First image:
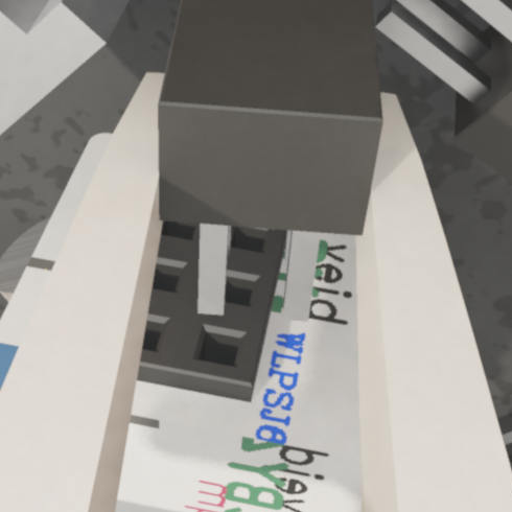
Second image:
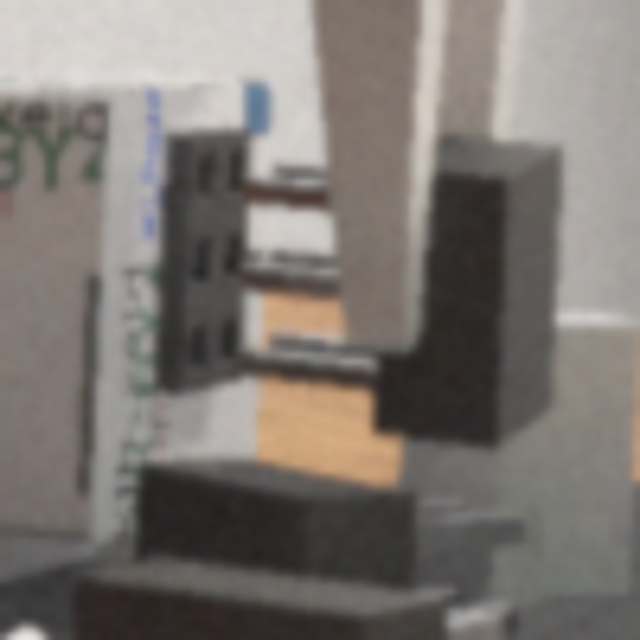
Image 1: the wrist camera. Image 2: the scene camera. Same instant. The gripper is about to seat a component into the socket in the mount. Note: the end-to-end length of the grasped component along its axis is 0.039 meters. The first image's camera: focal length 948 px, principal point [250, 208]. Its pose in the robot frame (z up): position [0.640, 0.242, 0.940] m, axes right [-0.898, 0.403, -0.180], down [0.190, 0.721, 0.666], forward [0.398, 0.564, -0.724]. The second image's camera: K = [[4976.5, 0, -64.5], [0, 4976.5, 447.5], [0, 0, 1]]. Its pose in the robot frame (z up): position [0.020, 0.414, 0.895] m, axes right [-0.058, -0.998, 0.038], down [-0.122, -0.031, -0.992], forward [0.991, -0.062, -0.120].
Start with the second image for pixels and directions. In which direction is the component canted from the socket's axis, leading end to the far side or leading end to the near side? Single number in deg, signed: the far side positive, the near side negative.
-1.2

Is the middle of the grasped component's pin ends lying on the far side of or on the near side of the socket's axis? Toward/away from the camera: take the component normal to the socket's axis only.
Near side

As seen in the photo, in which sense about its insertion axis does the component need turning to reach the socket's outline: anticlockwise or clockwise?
clockwise

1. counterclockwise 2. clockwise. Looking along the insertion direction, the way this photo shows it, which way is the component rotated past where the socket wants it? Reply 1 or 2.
1

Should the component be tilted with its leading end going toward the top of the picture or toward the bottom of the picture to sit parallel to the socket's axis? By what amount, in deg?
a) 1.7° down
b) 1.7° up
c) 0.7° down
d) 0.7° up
a

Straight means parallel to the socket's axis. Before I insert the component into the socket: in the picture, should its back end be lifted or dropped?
Lifted

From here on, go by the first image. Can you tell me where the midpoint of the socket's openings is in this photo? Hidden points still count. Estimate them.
[198, 280]

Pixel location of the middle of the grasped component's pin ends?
[257, 249]

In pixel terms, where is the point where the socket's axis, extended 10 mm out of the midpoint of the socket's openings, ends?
[200, 236]

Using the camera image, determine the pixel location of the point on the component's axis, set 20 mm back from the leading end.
[266, 145]

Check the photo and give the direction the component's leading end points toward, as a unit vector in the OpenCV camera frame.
[-0.05, 0.75, 0.66]

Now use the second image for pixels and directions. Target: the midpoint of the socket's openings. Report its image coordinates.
[218, 260]

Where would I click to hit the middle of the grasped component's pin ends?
[259, 267]

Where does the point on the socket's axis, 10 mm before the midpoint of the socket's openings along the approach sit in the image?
[285, 265]

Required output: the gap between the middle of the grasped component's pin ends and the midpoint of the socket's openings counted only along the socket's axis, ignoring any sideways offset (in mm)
9.5

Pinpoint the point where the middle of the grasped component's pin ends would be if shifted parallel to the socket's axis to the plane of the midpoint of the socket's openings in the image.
[195, 263]

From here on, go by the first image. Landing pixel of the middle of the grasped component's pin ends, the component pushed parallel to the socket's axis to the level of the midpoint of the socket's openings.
[253, 291]
